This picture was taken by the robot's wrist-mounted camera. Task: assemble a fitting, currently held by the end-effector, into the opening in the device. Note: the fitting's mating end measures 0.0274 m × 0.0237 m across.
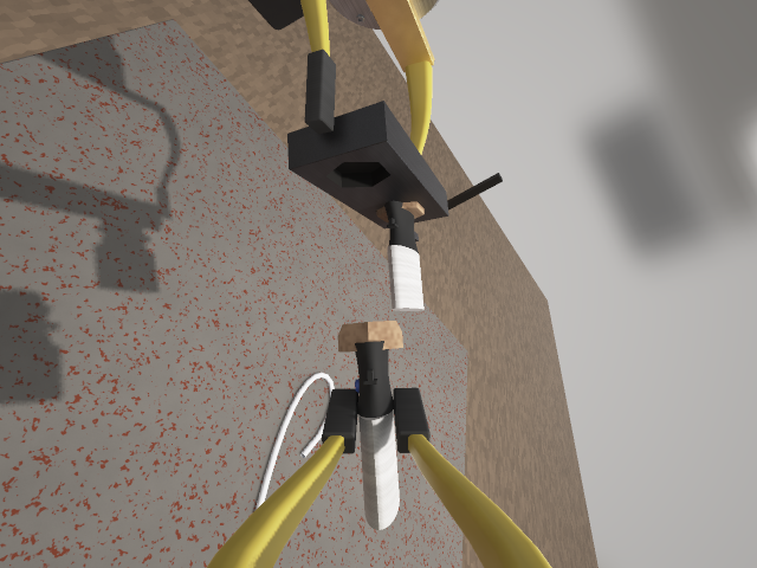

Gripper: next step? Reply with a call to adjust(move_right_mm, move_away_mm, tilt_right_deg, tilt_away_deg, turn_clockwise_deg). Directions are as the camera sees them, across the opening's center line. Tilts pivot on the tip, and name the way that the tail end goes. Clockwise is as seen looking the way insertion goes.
adjust(-0.5, 9.5, 0, 1, -20)
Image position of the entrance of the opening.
(358, 175)
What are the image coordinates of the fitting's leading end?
(370, 323)
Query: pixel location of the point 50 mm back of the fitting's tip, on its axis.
(379, 459)
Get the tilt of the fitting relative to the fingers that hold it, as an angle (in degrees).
69 deg
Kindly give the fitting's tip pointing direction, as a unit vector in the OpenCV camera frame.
[-0.07, -0.99, 0.15]
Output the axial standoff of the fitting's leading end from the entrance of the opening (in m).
0.0647 m
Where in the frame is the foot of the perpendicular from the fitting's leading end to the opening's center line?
(369, 323)
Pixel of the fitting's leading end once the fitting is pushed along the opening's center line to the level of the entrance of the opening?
(359, 165)
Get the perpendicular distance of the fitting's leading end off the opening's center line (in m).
0.0096 m
